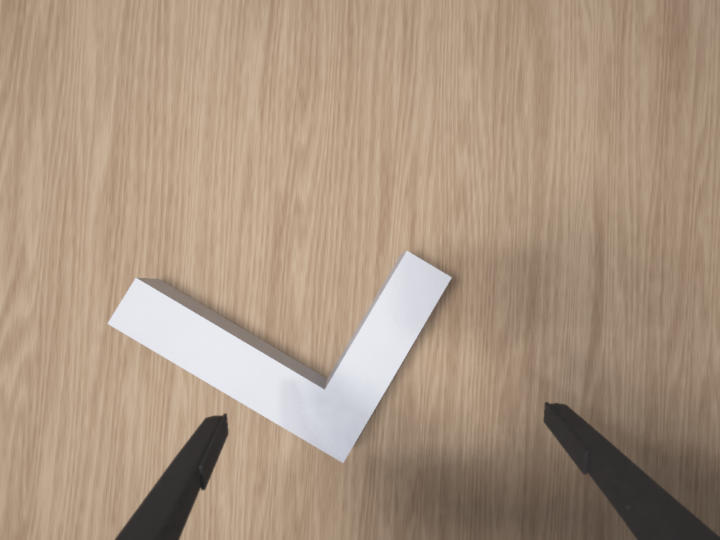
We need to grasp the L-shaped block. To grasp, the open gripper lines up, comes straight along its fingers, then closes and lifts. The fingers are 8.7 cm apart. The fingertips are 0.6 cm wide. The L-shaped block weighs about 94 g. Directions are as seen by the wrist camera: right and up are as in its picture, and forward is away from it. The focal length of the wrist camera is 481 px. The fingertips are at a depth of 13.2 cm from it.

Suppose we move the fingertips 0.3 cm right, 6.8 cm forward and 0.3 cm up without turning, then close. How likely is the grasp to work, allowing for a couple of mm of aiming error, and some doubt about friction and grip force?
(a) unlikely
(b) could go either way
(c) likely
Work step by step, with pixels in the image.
Open fingertips: (280, 362) and (489, 355)
Their height above the table: 3.2 cm
Way in: clear.
Between the pads: nothing. They close 0.7 cm short of it.
Answer: a
